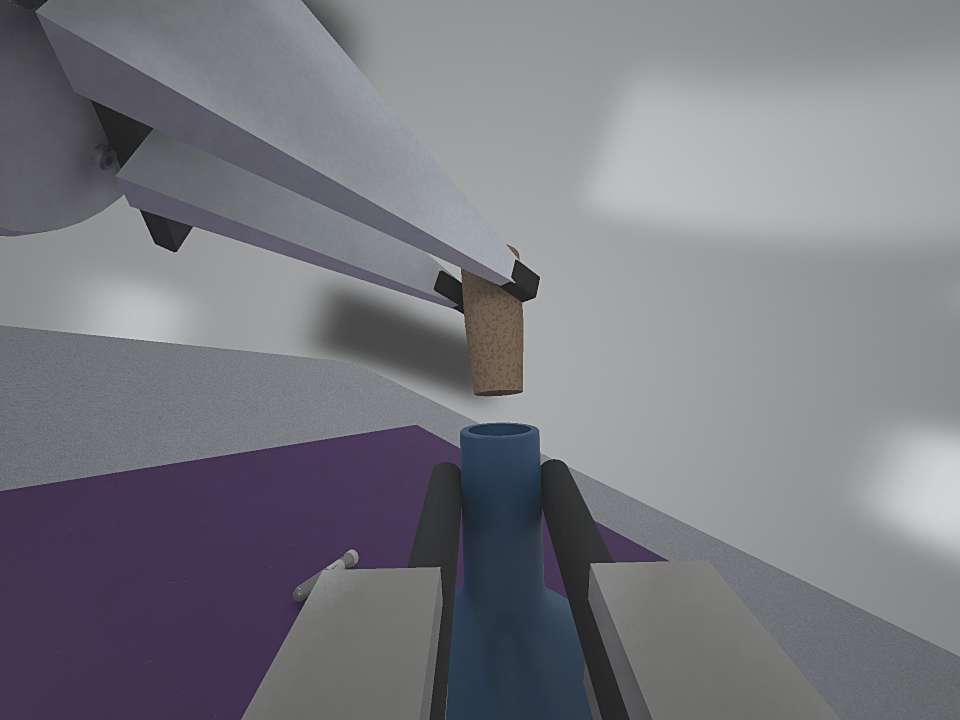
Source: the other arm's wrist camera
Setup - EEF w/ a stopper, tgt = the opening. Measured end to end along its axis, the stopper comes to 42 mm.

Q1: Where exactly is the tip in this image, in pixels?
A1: (498, 393)
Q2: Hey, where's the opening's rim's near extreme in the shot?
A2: (499, 435)
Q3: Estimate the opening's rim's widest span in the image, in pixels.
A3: 63 px
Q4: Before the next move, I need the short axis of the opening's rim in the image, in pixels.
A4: 12 px
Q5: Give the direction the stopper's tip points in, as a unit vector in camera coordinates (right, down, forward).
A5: [0.05, 0.97, -0.22]
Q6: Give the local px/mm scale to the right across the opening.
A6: 3.5
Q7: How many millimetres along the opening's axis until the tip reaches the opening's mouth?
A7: 10 mm
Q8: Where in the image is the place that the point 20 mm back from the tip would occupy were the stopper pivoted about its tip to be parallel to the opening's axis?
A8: (496, 323)
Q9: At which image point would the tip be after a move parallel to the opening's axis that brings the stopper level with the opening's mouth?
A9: (499, 429)
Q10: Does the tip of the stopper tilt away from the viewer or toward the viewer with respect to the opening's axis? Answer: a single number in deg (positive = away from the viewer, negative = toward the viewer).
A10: -11
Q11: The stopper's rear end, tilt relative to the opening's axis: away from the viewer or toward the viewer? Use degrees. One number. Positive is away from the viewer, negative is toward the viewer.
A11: 11
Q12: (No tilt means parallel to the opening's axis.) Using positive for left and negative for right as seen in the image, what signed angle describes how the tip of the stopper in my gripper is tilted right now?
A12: -2°
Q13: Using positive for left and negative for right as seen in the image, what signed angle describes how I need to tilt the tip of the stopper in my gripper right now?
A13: 2°
